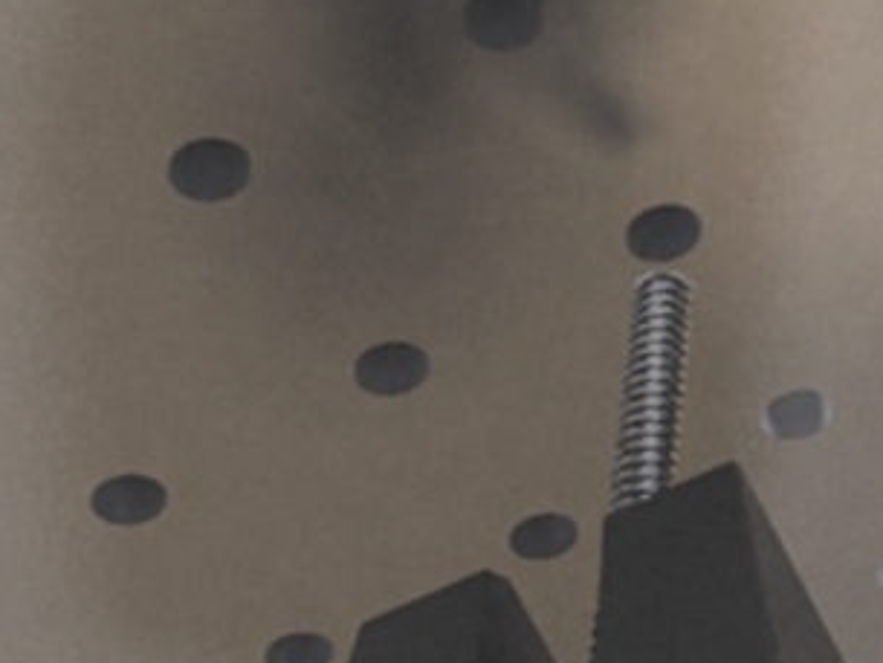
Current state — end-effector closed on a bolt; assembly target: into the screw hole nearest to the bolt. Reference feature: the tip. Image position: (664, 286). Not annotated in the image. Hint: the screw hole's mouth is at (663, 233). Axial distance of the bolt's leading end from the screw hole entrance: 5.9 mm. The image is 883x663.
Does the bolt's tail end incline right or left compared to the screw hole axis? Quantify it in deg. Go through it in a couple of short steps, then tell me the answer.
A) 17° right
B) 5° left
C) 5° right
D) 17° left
Tip at (664, 286)
10 mm back along its center line: (644, 470)
If it were straight, that would be at (704, 449)
The difference has a component of 63.5 px left
At about 22.28 px/mm, that's 63.5 / 22.28 = 2.9 mm
Its tail end leans asin(2.9 / 10) = 17° that way, so its tip points right
So: D
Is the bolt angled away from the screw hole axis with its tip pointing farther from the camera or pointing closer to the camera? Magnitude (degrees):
5° closer
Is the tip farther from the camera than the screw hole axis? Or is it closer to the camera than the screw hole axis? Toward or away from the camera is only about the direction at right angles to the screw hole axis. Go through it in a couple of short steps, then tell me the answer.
Tip at (664, 286), screw hole at (663, 233)
Gap along the axis ≈ 5.9 mm
Pushed straight in, it lands at (644, 203)
Its miss has a component of 34.4 px closer to the camera
Scale that way ≈ 14.0 px/mm
Offset = 34.4 / 14.0 = 2.5 mm
So: closer
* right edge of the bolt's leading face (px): (694, 286)
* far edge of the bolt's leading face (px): (670, 304)
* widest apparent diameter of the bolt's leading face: 59 px
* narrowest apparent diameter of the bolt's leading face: 35 px
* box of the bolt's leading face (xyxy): [635, 268, 694, 304]
